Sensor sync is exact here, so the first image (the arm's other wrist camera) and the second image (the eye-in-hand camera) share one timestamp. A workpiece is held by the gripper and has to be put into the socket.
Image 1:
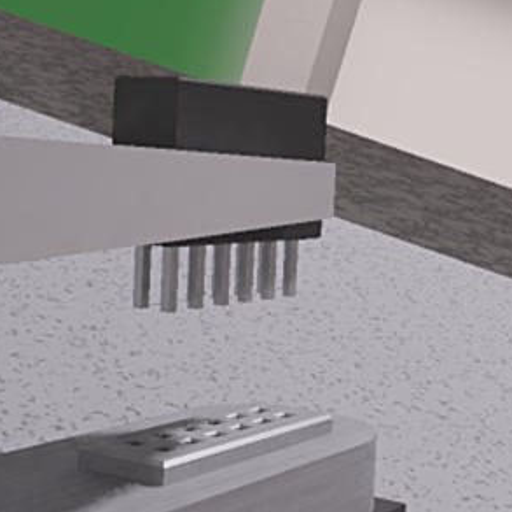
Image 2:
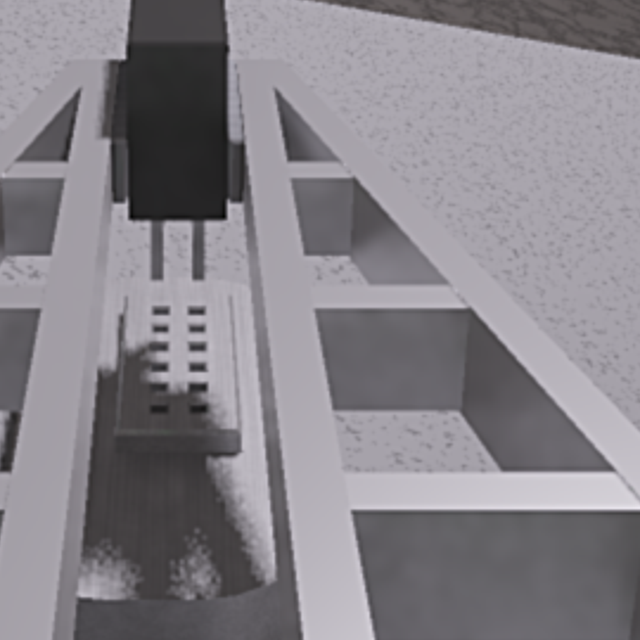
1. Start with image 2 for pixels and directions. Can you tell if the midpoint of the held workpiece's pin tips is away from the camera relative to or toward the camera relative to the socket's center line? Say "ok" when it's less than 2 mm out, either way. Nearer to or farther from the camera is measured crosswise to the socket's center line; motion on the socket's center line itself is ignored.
ok
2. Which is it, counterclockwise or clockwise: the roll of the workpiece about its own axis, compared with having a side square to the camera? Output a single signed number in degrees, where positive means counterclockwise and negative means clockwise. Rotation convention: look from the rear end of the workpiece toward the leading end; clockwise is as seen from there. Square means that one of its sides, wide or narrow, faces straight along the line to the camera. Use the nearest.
0.0
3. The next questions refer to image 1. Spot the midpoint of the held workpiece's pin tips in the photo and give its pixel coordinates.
(219, 301)
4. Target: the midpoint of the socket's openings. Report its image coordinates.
(215, 427)
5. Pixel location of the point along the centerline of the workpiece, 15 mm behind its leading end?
(226, 152)
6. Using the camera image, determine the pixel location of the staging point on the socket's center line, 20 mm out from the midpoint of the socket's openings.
(224, 229)
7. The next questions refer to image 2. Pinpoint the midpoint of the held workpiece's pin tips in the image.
(177, 232)
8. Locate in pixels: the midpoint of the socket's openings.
(178, 356)
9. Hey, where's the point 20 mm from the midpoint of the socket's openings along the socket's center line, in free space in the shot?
(178, 157)
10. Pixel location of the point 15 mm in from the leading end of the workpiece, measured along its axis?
(177, 74)
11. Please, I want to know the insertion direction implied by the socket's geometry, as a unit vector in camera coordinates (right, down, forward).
[0.00, 0.93, 0.37]
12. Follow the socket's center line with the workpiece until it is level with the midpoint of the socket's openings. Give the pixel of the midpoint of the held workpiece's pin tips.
(177, 357)
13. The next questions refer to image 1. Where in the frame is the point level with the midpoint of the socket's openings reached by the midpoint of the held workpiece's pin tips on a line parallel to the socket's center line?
(213, 428)
